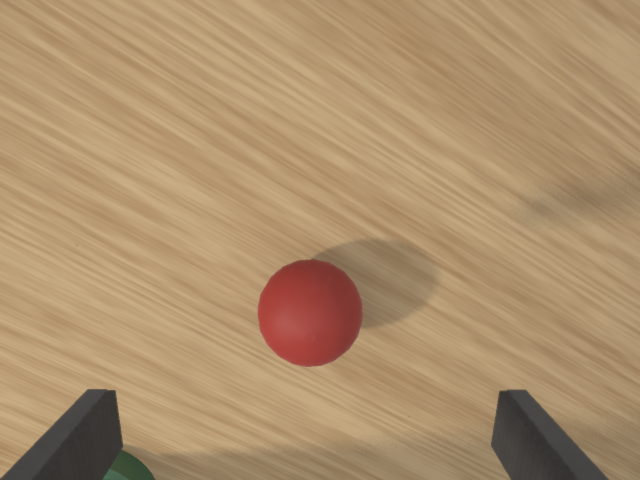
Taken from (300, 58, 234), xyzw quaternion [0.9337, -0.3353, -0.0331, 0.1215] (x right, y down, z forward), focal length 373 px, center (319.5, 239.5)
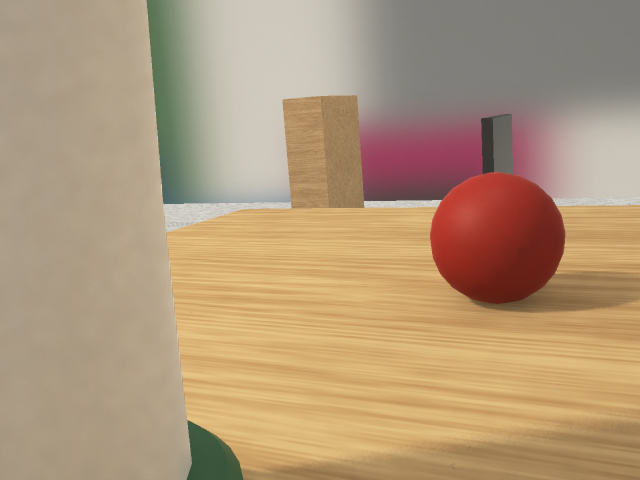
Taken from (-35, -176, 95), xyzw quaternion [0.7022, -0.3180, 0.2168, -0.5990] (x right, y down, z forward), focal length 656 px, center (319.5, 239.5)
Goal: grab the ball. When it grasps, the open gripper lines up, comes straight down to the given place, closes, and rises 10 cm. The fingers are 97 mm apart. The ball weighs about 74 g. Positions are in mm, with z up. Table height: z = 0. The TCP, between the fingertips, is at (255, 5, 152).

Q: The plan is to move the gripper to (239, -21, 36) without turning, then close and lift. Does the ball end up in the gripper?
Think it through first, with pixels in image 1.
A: Open fingertips: (234, 321) and (401, 322)
Their height above the table: 36 mm
Way in: clear.
The fingers overlap it by 25 mm from their tips.
Width at the pads: 60 mm
Once gripped, the pads press on it about 10° from head-on.
Weight: about 74 g
Center of mass: (310, 311), 3 mm horizontally from the middle of where it's gripped
The pads can hold that.
Answer: Yes
